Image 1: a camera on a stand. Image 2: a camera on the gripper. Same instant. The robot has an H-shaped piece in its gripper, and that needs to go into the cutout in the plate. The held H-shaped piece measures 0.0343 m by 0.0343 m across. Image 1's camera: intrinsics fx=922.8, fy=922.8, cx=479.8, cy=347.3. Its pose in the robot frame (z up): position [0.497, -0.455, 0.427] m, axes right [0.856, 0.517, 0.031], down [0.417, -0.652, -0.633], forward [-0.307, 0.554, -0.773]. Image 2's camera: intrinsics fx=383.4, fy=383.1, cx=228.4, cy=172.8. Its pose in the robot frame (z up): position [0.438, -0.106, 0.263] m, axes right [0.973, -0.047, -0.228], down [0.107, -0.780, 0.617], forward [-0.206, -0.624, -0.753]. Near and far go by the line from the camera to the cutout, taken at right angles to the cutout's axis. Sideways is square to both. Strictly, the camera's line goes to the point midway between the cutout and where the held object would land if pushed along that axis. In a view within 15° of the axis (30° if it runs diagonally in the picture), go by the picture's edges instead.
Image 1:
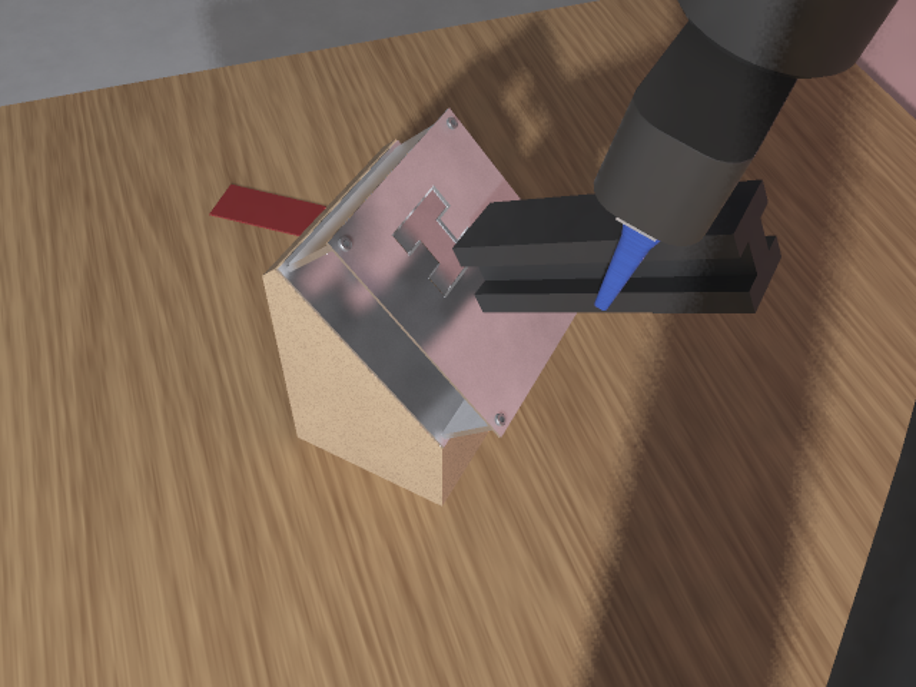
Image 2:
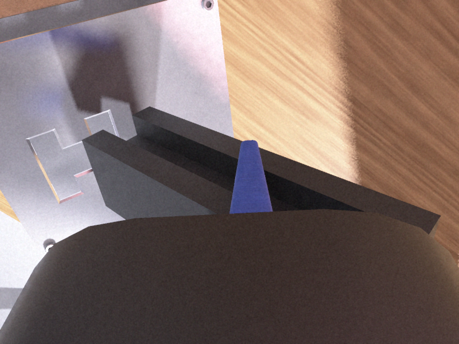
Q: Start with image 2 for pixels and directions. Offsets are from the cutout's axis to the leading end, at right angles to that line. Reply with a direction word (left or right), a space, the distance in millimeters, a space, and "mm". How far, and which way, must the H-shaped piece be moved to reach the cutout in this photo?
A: left 16.6 mm

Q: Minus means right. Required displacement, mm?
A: 16.6 mm

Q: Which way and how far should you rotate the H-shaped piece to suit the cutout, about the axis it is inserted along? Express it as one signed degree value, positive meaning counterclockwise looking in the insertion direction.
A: +2°

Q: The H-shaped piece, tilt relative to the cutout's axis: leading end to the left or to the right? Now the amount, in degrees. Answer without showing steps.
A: Left, 17°

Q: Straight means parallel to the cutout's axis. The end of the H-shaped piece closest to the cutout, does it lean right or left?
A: It leans left.
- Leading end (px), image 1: (486, 257)
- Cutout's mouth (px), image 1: (439, 240)
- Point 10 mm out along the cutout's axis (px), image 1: (453, 234)
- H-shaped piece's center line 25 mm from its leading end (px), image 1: (534, 255)
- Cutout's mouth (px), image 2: (84, 157)
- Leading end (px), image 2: (127, 156)
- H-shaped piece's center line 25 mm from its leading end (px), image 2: (164, 175)
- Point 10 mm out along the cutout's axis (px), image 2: (89, 168)
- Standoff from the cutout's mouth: 15.2 mm
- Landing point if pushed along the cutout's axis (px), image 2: (117, 141)
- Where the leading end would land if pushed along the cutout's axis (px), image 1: (464, 266)
